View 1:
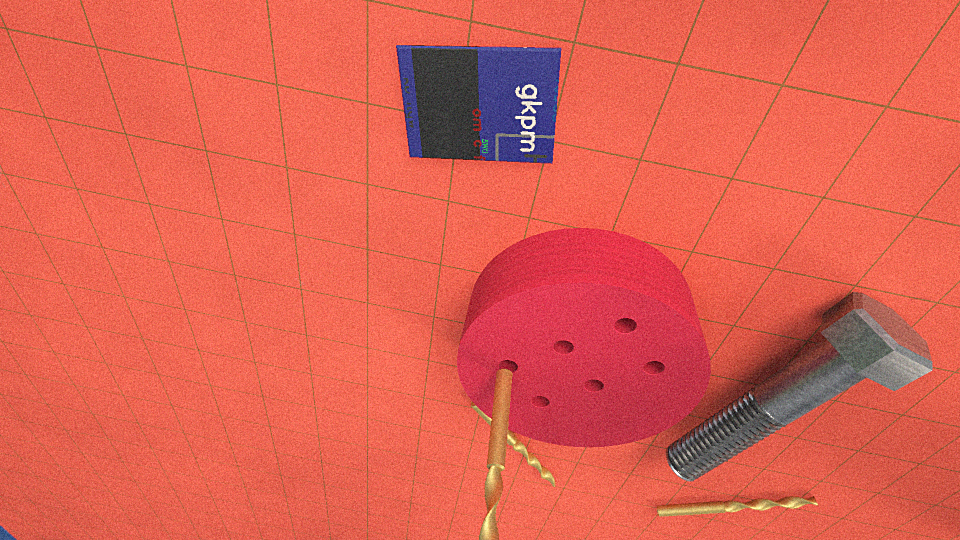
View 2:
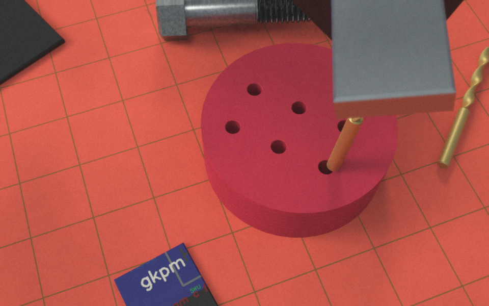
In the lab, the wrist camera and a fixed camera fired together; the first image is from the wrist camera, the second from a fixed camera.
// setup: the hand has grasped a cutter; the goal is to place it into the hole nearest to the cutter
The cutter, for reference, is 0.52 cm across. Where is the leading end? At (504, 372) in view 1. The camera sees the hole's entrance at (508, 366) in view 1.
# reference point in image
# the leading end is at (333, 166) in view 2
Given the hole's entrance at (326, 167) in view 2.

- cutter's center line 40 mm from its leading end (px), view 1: (492, 500)
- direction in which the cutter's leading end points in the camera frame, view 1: [0.11, -0.73, 0.68]
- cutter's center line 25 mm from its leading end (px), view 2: (351, 128)
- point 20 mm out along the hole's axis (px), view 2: (334, 141)
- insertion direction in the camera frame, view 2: [-0.01, 0.47, 0.88]
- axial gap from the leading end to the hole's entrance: 0 mm
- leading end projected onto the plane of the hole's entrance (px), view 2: (332, 166)
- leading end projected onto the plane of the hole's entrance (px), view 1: (504, 370)
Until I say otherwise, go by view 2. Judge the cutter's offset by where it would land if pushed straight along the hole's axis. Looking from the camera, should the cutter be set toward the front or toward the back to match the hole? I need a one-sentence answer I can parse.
It should be set toward the front.
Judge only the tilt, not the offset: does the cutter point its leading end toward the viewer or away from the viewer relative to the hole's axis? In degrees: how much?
toward, 7.0 deg
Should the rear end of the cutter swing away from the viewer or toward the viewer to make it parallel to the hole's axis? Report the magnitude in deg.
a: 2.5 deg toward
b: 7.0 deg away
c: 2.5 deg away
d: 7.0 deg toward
d
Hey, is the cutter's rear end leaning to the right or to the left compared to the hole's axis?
right
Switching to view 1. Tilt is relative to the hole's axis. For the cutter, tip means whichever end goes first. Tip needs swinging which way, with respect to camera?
Away from the camera.
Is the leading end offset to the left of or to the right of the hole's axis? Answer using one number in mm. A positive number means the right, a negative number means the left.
-1
